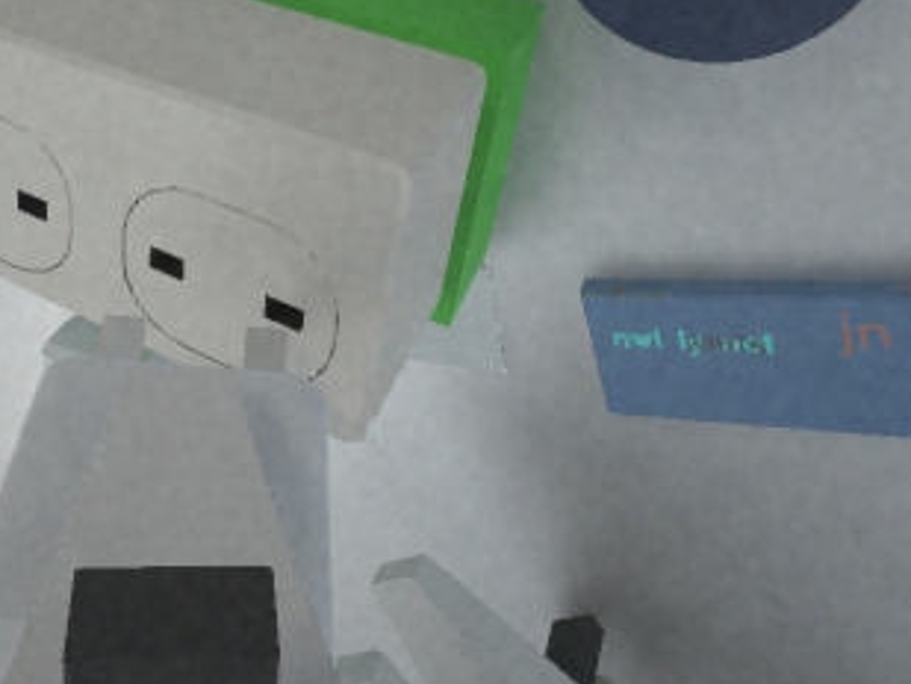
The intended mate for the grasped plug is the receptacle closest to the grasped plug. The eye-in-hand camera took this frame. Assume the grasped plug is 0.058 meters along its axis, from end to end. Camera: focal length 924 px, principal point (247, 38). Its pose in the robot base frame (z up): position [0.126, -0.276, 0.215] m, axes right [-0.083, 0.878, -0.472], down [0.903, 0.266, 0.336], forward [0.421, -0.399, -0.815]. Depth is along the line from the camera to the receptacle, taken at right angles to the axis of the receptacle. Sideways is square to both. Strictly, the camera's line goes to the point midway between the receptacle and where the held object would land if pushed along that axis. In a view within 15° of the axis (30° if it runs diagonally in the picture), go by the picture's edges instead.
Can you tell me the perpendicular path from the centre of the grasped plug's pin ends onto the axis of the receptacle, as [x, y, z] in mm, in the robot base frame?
[-2.0, -0.2, 0.0]

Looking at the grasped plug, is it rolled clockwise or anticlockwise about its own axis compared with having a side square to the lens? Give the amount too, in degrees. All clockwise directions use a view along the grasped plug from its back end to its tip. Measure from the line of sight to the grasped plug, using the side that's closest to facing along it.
Anticlockwise, 5°

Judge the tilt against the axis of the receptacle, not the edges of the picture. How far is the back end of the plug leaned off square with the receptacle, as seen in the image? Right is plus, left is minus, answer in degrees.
21°

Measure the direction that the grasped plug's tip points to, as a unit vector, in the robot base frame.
[0.04, -0.42, -0.91]

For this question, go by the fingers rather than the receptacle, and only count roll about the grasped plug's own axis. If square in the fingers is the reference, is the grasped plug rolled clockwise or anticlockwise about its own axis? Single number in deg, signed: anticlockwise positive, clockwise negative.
0

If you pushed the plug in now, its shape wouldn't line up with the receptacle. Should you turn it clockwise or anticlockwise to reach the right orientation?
Turn it clockwise.

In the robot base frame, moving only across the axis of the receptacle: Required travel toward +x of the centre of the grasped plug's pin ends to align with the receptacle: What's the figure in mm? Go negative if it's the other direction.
-2

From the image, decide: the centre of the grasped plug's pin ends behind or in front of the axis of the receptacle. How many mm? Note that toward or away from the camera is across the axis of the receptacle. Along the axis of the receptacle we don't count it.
Behind, 2 mm

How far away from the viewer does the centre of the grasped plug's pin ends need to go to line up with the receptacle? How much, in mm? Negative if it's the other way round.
-2

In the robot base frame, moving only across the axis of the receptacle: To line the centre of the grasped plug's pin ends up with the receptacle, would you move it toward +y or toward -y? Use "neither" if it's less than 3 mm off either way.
neither

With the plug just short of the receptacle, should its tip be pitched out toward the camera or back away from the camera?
Out toward the camera

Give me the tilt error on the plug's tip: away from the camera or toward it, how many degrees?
Away from the camera, 14°

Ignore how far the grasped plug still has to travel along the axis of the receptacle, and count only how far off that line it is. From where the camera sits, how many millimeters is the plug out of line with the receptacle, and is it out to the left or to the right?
1 mm, to the right

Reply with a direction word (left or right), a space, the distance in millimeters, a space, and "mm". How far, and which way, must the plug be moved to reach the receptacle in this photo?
left 1 mm
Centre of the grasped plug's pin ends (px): (195, 329)
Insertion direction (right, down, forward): [0.47, -0.34, 0.81]
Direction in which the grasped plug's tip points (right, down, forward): [0.05, -0.38, 0.92]
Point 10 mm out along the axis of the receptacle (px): (191, 324)
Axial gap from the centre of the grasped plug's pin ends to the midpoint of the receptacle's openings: 9 mm
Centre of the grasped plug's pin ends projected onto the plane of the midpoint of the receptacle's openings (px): (223, 298)
